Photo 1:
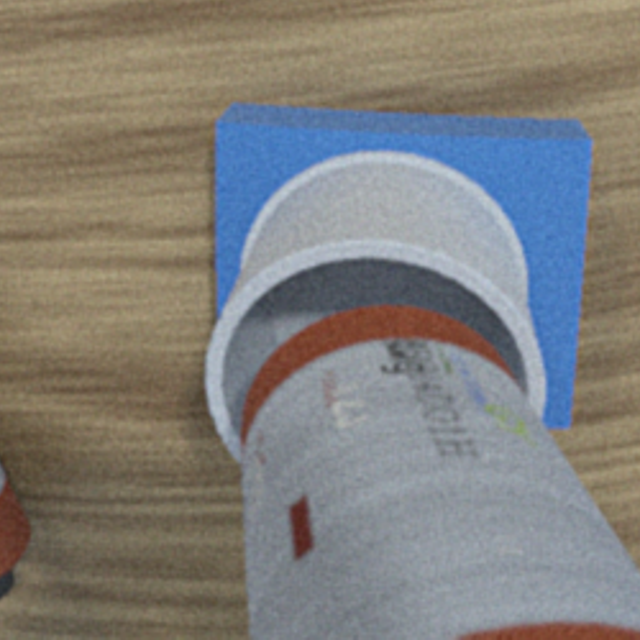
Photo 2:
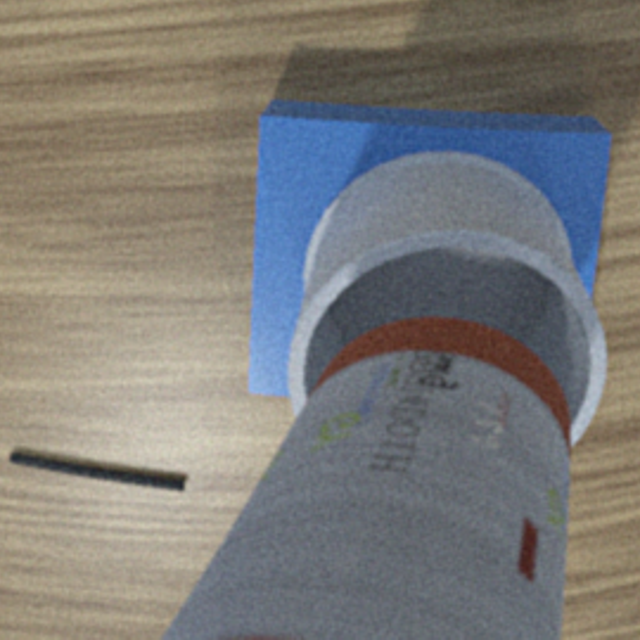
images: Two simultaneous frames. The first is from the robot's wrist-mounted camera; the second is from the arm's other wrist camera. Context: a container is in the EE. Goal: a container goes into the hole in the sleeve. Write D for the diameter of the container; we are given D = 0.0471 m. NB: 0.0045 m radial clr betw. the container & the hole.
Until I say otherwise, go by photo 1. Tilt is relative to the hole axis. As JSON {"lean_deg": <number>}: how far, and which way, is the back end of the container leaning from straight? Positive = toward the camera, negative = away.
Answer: {"lean_deg": 2}
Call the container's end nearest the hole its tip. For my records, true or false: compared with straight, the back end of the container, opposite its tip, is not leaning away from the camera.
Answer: True
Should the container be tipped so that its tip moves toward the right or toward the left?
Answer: Its tip should move toward the right.
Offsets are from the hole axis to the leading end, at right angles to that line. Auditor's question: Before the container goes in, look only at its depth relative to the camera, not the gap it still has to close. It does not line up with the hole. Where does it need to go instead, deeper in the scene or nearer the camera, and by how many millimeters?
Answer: Deeper in the scene, 2 mm
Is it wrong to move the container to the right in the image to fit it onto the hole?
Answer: Yes
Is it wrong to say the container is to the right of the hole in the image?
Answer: No
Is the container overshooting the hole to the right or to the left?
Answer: right
